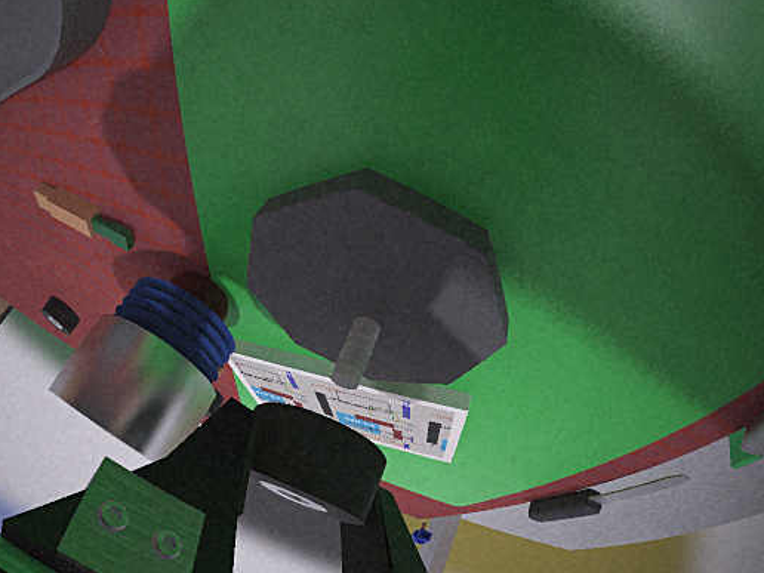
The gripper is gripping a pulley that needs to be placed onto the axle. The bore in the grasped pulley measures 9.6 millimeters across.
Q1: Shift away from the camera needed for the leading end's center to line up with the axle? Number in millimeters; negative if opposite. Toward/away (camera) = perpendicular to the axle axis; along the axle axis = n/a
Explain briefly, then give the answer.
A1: Leading end at (319, 437), axle at (344, 381)
Gap along the axis ≈ 18.1 mm
Pushed straight on, it lands at (344, 381)
Its miss has a component of 0.0 px away from the camera
Scale that way ≈ 1.49 px/mm
Offset = 0.0 / 1.49 = 0.0 mm
Answer: 0.0
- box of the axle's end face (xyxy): [330, 373, 358, 389]
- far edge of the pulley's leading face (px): (313, 452)
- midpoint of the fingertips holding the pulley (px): (304, 463)
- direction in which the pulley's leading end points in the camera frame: [0.40, -0.77, 0.49]
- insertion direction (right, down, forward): [0.40, -0.77, 0.49]
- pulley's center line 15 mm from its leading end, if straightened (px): (296, 488)
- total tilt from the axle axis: 0 deg
